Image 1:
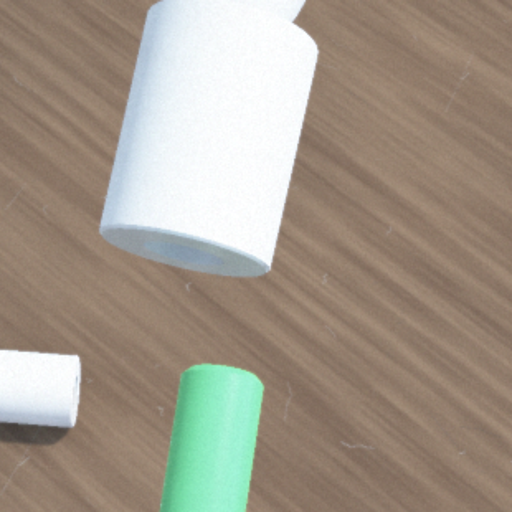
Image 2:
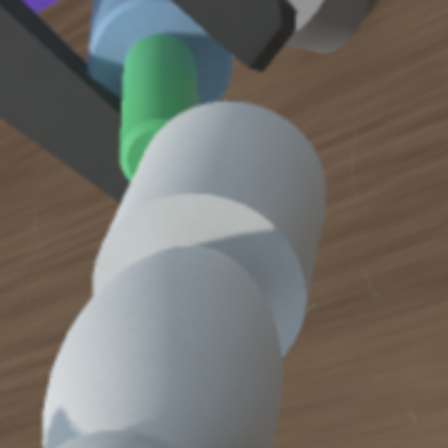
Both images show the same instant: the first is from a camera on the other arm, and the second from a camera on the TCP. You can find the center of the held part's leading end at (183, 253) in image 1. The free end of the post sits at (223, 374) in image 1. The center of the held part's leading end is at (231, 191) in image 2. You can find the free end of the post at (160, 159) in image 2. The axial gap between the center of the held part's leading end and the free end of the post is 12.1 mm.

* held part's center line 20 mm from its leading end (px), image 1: (228, 51)
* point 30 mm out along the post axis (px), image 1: (269, 71)
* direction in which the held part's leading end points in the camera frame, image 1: [-0.22, 0.98, 0.00]
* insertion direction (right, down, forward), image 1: [-0.15, 0.98, -0.15]
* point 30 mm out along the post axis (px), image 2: (160, 306)
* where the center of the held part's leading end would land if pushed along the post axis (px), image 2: (227, 138)
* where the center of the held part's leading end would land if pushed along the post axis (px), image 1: (164, 374)

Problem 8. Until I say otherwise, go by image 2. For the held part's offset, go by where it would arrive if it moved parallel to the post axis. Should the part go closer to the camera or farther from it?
Farther

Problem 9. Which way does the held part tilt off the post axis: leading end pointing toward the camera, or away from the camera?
away

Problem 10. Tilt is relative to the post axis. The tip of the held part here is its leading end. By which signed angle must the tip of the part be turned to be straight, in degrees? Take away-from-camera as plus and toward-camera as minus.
-2°

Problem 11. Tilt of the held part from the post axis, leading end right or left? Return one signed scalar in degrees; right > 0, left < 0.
9

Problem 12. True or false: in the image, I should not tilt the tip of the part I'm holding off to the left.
False

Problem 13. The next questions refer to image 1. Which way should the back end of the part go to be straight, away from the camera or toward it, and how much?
Away from the camera, 8 degrees.

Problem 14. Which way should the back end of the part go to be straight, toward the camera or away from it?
Away from the camera, by 8°.
